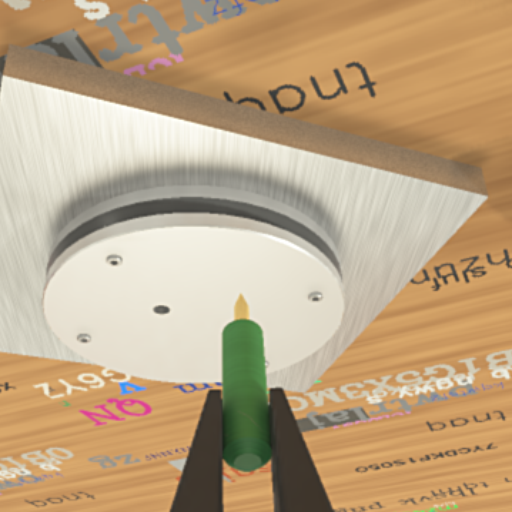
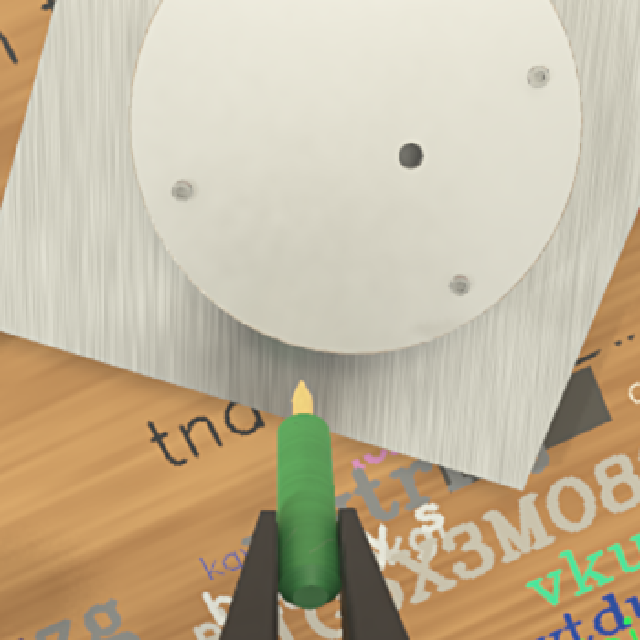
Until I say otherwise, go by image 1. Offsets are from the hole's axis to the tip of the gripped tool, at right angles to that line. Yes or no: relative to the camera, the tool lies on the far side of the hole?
No

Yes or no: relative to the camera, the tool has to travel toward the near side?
No

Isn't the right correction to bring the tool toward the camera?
No

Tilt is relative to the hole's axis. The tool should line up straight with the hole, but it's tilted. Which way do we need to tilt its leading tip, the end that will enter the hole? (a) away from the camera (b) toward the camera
b

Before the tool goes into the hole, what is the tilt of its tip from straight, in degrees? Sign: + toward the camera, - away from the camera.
-20°

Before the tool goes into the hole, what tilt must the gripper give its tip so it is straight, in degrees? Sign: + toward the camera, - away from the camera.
+20°

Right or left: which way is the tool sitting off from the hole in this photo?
right
